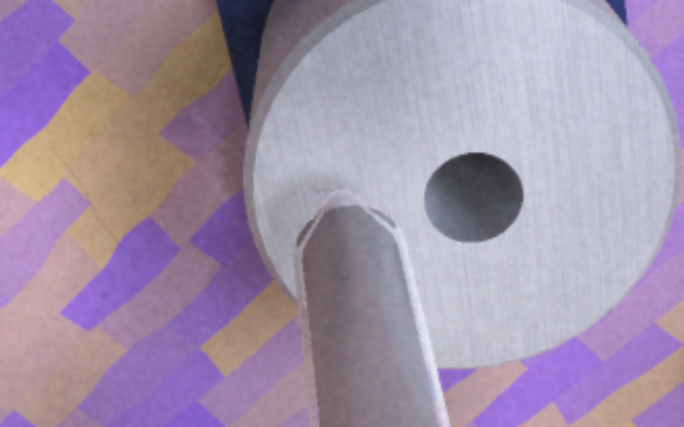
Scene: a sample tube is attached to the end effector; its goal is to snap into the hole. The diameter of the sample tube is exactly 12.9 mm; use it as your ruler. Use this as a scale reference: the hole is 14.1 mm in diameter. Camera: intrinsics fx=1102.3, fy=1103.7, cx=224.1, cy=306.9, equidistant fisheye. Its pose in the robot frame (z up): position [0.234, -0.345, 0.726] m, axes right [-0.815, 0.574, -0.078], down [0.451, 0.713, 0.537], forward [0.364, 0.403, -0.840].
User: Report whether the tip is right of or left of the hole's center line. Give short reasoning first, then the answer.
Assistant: Tip at (340, 200), hole at (473, 198)
Gap along the axis ≈ 17.3 mm
Pushed straight in, it lands at (338, 142)
Its miss has a component of 124.9 px left
Scale that way ≈ 7.27 px/mm
Offset = 124.9 / 7.27 = 17.2 mm
Answer: Left
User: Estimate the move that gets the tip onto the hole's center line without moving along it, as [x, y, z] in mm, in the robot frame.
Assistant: [-11.4, 17.2, 0.0]
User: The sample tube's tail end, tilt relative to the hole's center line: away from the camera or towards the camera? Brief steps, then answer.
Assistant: If it were straight, the sample tube would be seen about 27° from end-on
It's seen about 32° from end-on
Its tail end leans 32 - 27 = 5° away from the camera, so its tip points towards the camera
Answer: Away
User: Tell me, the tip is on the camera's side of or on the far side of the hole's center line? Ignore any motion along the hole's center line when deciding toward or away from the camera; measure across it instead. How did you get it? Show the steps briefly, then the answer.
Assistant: Tip at (340, 200), hole at (473, 198)
Gap along the axis ≈ 17.3 mm
Pushed straight in, it lands at (338, 142)
Its miss has a component of 75.6 px towards the camera
Scale that way ≈ 6.58 px/mm
Offset = 75.6 / 6.58 = 11.5 mm
Answer: Camera's side
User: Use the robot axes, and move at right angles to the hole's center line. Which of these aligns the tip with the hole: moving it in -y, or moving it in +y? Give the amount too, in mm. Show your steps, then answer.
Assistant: Move right ≈ 17.2 mm, along [-0.92, 0.38, 0.00]
Move away from the camera ≈ 11.5 mm, along [0.38, 0.92, 0.00]
y: 17.2 × 0.38 + 11.5 × 0.92 = 17.1 mm
Answer: +y, 17.1 mm
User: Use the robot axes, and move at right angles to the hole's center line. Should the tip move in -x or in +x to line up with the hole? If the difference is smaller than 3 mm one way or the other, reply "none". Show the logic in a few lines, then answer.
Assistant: Move right ≈ 17.2 mm, along [-0.92, 0.38, 0.00]
Move away from the camera ≈ 11.5 mm, along [0.38, 0.92, 0.00]
x: 17.2 × -0.92 + 11.5 × 0.38 = -11.5 mm
Answer: -x
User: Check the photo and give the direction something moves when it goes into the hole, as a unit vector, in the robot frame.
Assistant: [0.00, 0.00, -1.00]
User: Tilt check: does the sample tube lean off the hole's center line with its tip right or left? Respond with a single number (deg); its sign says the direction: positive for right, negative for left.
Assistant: -4
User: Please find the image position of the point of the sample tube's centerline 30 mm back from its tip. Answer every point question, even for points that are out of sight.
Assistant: (367, 358)
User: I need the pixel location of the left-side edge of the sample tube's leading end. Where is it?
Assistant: (327, 203)
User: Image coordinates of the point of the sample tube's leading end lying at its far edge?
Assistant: (342, 211)
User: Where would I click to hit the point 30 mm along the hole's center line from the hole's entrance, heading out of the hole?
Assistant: (503, 316)
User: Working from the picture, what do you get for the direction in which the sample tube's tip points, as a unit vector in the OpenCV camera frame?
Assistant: [-0.01, -0.60, 0.80]
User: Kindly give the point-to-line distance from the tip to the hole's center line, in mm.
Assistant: 20.7 mm
